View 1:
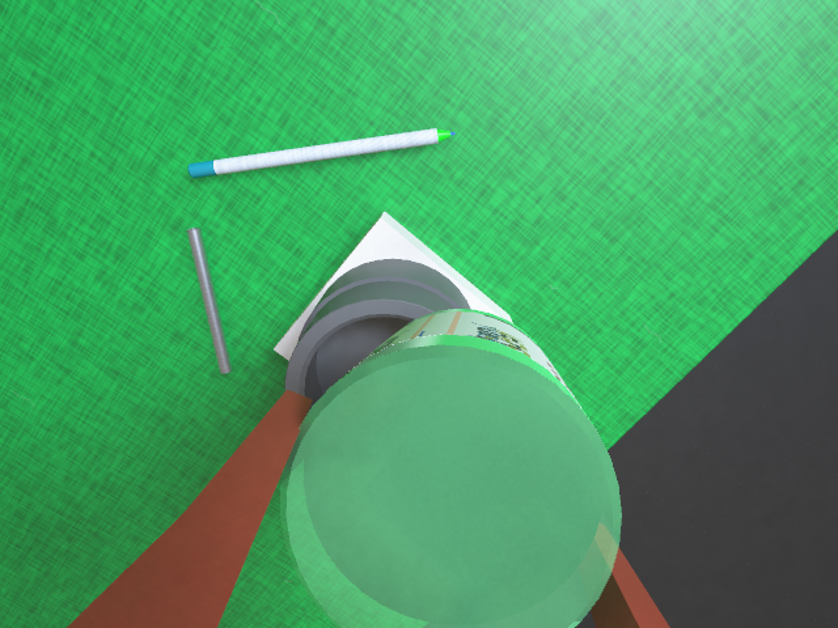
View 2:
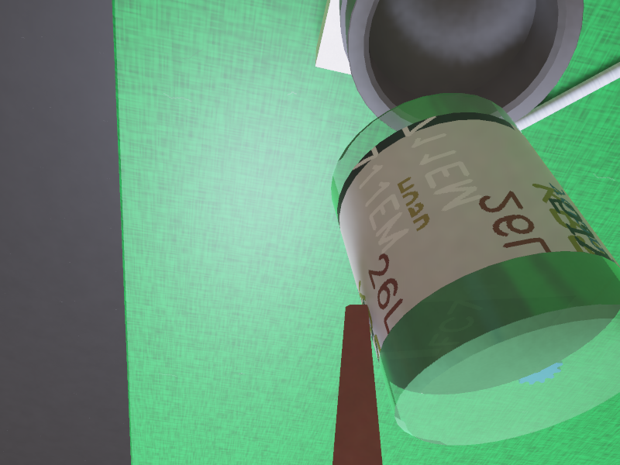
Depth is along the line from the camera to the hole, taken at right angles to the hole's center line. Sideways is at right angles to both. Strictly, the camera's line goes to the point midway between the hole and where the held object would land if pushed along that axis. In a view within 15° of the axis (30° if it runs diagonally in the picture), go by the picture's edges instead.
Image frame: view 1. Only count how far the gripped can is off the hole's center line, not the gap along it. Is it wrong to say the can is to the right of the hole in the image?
No
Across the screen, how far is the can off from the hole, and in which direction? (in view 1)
28.0 mm to the right
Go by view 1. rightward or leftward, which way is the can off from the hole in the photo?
rightward
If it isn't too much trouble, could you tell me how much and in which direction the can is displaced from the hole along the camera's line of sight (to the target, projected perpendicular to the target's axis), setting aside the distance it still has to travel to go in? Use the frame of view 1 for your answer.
19.4 mm toward the camera
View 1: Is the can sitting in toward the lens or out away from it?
in
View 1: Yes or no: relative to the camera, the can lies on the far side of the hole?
No
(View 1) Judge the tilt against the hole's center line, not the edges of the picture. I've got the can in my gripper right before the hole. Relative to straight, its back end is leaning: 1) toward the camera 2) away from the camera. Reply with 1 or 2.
1
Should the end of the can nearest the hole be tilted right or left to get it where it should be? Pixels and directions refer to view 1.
left
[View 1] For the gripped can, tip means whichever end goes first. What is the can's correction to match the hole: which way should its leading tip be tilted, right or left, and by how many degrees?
Left, 6.2 degrees
